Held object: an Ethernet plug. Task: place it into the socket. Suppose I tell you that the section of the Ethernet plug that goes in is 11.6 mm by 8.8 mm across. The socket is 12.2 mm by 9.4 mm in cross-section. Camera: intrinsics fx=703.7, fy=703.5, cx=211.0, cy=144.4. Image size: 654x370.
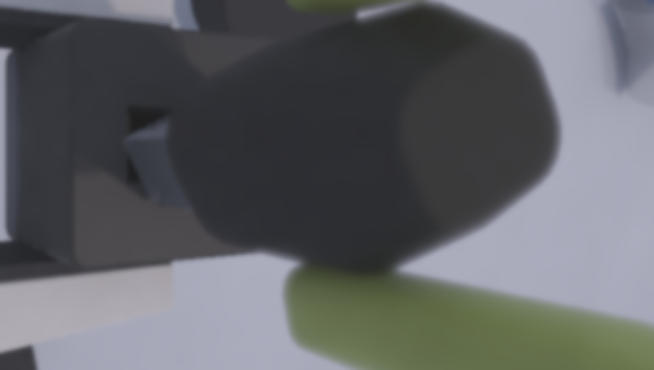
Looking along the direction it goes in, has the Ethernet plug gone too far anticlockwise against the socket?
Yes

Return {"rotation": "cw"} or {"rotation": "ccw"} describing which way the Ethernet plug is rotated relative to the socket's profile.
{"rotation": "ccw"}

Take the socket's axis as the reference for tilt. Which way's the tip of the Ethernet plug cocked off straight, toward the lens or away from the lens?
Away
